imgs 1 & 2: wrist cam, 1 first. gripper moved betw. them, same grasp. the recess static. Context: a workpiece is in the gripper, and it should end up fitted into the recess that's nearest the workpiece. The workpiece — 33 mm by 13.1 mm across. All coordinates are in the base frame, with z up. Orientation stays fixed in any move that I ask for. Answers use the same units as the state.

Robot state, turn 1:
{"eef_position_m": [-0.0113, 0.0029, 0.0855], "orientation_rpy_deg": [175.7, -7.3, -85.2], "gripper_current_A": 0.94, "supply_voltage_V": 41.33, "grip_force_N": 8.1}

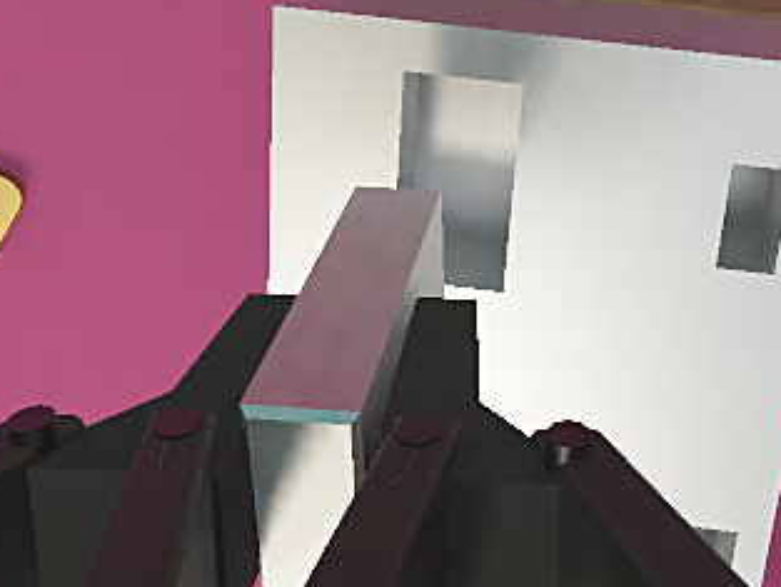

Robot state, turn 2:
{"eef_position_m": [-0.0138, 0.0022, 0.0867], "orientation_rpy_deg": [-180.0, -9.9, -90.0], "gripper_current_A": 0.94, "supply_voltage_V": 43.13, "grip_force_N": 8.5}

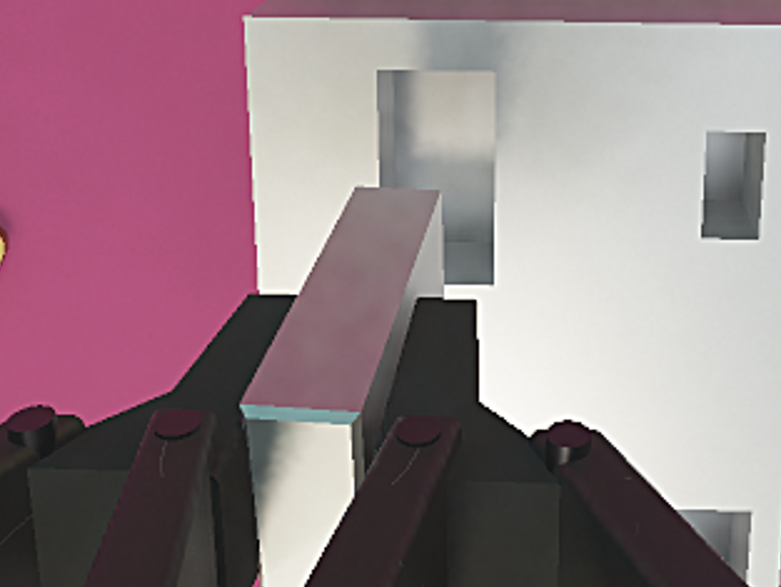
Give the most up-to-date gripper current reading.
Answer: 0.94 A
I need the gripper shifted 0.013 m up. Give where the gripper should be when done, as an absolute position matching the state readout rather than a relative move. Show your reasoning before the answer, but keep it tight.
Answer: Now at [-0.0138, 0.0022, 0.0867]
Move by [0.0000, 0.0000, 0.0130]
x: -0.0138 + 0.0000 = -0.0138
y: 0.0022 + 0.0000 = 0.0022
z: 0.0867 + 0.0130 = 0.0997
=> [-0.0138, 0.0022, 0.0997]
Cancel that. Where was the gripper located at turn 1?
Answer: [-0.0113, 0.0029, 0.0855]
